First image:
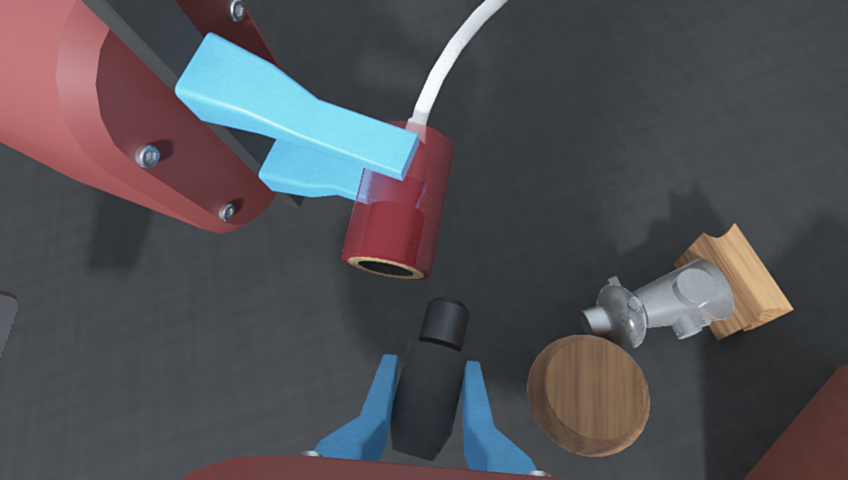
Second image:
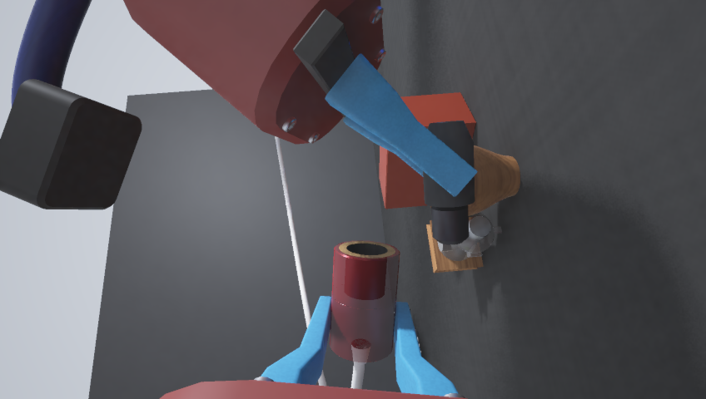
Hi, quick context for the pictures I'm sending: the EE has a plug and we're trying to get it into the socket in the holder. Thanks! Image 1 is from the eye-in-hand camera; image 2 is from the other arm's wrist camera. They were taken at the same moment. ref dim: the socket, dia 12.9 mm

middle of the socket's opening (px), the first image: x=385, y=268
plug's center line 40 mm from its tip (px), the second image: x=446, y=123
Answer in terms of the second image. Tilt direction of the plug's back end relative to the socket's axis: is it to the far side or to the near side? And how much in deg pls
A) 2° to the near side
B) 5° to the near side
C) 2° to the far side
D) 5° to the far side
B
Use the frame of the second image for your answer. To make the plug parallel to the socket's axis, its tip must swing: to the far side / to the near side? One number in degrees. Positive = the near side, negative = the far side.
5
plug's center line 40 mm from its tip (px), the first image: x=413, y=453
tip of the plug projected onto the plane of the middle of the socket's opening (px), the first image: x=450, y=299
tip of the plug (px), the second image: x=450, y=240
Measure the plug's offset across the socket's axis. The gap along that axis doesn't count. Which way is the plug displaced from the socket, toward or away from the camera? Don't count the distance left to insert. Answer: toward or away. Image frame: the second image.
away
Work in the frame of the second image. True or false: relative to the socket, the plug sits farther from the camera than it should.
True
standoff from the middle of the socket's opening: 0.8 mm
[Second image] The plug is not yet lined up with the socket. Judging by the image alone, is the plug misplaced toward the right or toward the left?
Toward the right
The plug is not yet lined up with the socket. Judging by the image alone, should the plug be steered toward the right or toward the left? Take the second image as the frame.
Toward the left
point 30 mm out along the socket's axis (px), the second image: x=373, y=152
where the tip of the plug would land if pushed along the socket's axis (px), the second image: x=450, y=242
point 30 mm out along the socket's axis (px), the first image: x=356, y=406
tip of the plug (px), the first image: x=450, y=302
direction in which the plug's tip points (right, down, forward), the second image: [0.09, 0.97, 0.21]
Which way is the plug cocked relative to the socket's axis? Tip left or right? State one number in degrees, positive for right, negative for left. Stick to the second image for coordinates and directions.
8
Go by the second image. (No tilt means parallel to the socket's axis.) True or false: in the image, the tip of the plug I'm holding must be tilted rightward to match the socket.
False
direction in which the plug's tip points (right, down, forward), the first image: [0.25, -0.88, 0.40]
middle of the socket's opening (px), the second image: x=367, y=249
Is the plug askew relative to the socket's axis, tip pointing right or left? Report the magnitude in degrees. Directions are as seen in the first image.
right, 5°
